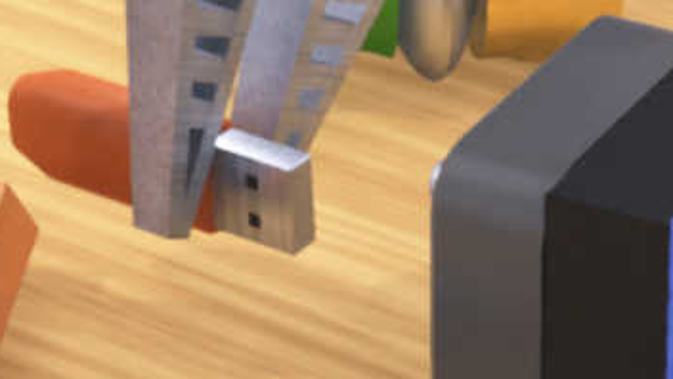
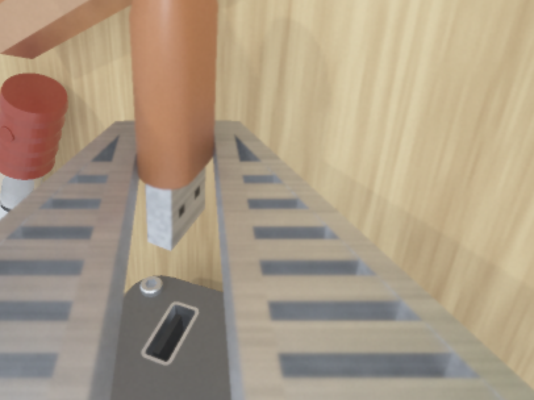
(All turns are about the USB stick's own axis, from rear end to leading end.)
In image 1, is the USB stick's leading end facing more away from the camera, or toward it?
Toward

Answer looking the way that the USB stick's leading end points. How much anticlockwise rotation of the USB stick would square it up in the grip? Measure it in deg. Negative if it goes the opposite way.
28

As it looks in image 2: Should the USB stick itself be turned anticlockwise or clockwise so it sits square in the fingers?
Anticlockwise
